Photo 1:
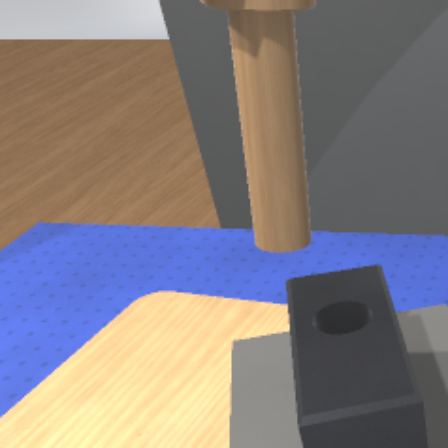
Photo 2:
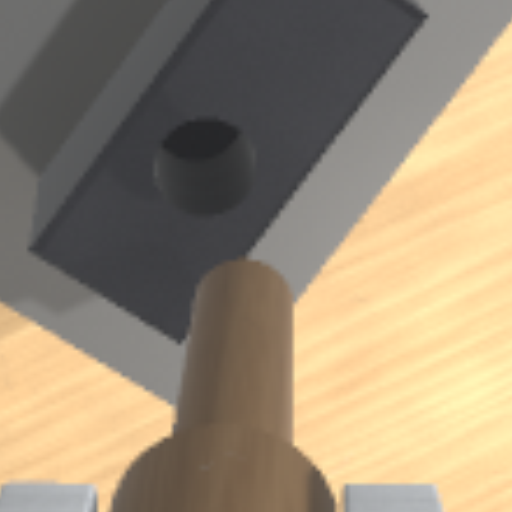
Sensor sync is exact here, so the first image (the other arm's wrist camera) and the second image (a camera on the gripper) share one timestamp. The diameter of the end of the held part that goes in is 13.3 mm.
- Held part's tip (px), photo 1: (283, 241)
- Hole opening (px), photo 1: (342, 317)
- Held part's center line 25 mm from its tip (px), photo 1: (273, 140)
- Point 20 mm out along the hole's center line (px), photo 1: (330, 248)
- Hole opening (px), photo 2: (205, 167)
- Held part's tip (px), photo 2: (244, 305)
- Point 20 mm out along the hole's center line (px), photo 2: (214, 217)
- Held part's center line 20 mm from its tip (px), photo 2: (237, 373)
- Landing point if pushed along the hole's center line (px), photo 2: (233, 249)
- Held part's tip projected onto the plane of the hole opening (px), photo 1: (298, 307)
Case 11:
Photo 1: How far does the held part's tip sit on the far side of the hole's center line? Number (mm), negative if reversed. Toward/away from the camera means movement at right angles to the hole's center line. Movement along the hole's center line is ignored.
8.3
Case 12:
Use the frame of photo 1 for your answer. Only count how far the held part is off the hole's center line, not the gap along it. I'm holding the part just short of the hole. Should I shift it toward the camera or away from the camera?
I should shift it toward the camera.
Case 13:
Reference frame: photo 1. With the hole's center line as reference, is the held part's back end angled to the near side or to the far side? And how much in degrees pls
4 deg to the far side
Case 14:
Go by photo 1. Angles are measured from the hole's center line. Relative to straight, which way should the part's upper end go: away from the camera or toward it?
Its upper end should go toward the camera.
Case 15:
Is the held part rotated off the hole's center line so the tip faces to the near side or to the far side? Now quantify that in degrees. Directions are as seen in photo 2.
1 deg to the far side
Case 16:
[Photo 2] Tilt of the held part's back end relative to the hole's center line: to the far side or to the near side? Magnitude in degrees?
1 deg to the near side
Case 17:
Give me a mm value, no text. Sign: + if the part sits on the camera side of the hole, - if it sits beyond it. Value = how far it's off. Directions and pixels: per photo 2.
-13.2
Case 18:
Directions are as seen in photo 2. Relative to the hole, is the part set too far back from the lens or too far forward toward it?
Too far back from the lens, 13.2 mm.
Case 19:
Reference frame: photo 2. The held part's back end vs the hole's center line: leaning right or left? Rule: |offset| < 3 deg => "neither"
Left
